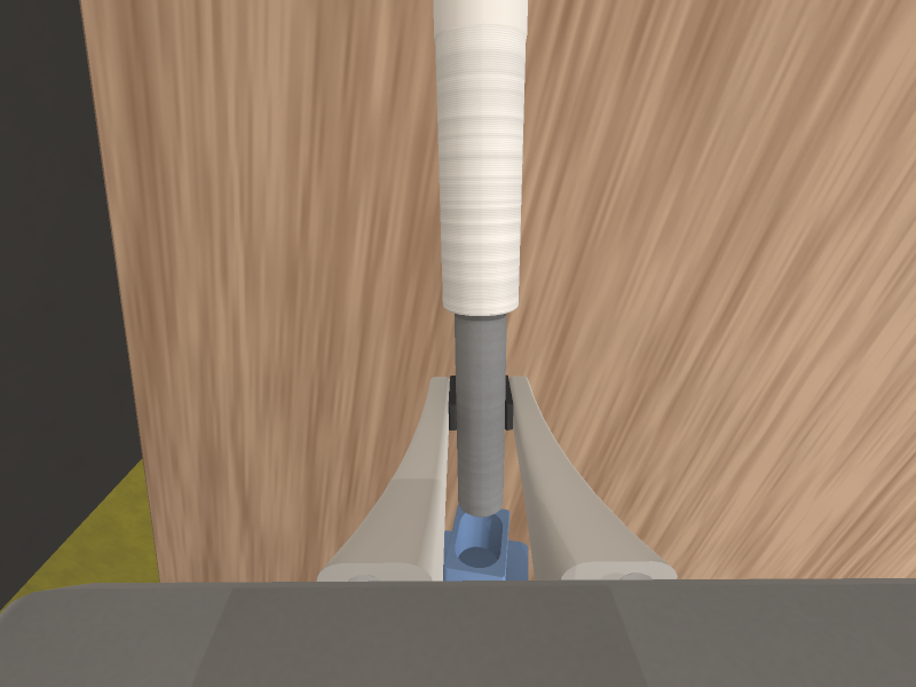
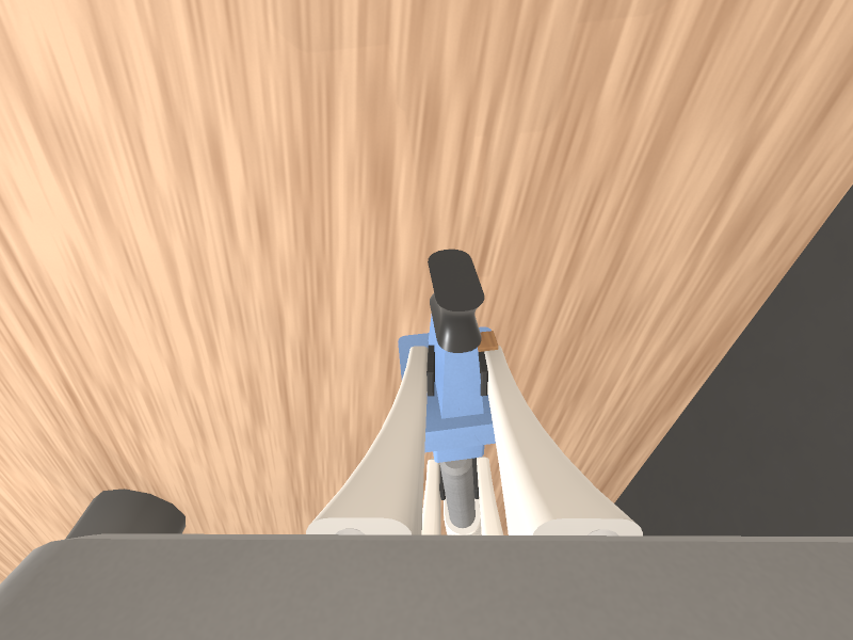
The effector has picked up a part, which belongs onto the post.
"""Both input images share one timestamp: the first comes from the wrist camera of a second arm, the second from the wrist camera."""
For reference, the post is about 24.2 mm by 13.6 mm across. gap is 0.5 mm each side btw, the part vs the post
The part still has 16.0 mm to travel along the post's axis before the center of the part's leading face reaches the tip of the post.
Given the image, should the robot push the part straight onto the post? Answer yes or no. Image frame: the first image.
No. Swing the part's tail end 4 deg to the right, pivoting on its leading end. Twist it 8 deg clockwise, as seen from its tail end. Then guide it straight on.
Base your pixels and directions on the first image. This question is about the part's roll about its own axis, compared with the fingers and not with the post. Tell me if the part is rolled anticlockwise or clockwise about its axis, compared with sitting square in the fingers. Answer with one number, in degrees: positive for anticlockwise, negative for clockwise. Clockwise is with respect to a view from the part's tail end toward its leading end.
8
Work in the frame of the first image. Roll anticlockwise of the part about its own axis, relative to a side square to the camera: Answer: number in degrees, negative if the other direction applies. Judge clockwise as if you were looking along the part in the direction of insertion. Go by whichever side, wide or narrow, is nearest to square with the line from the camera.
2
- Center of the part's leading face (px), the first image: (479, 536)
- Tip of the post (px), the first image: (480, 495)
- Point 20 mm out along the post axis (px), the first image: (480, 545)
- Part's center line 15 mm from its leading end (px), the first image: (476, 570)
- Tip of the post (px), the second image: (455, 445)
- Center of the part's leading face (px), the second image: (453, 426)
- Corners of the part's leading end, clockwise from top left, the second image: (425, 399), (469, 393), (484, 456), (434, 463)
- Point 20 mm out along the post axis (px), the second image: (452, 420)
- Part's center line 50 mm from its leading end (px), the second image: (454, 336)
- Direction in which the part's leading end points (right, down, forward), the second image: [0.03, 0.73, 0.68]
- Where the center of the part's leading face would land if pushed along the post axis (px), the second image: (455, 446)
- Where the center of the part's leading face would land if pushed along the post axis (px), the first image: (479, 495)
